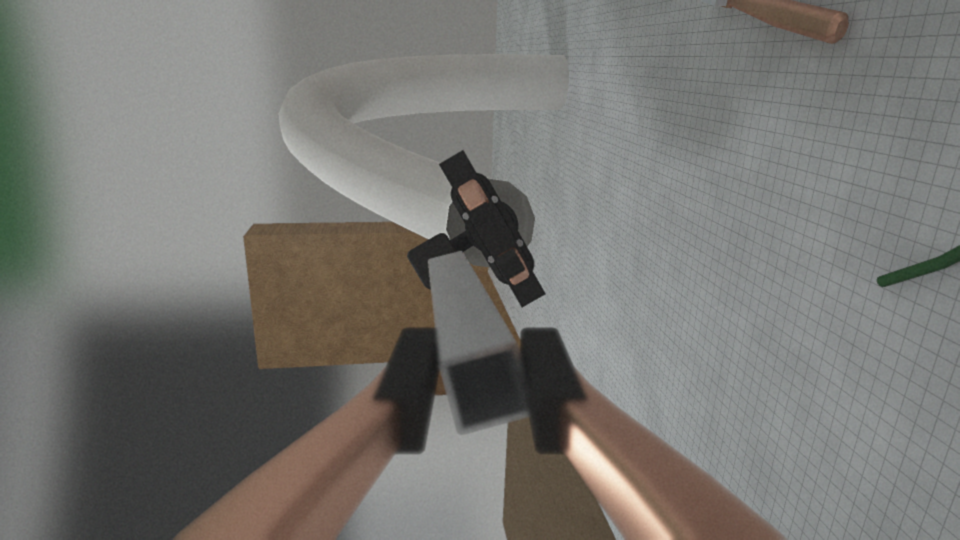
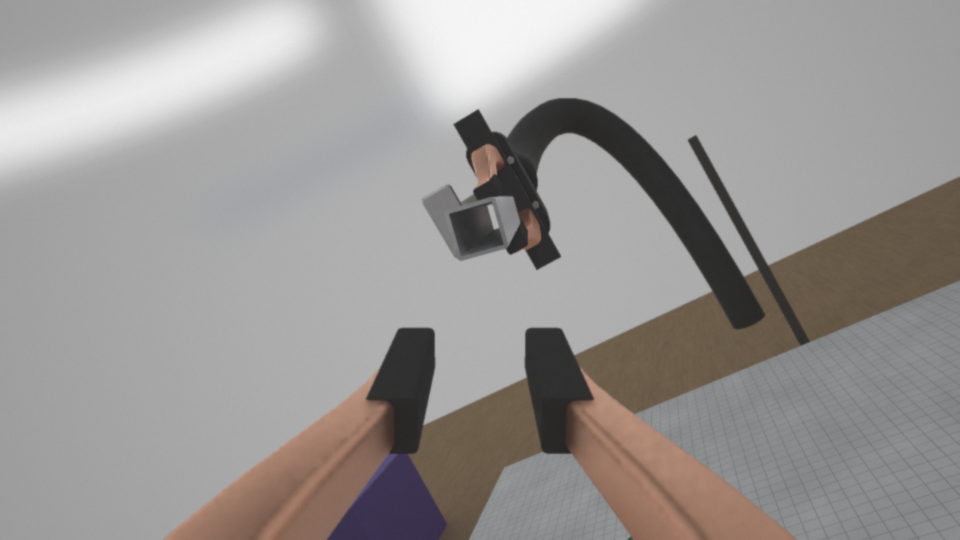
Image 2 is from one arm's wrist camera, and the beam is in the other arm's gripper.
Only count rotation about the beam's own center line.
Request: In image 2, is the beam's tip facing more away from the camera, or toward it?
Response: toward

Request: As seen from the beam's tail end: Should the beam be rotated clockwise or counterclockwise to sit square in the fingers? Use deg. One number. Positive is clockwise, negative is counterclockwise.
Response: +14
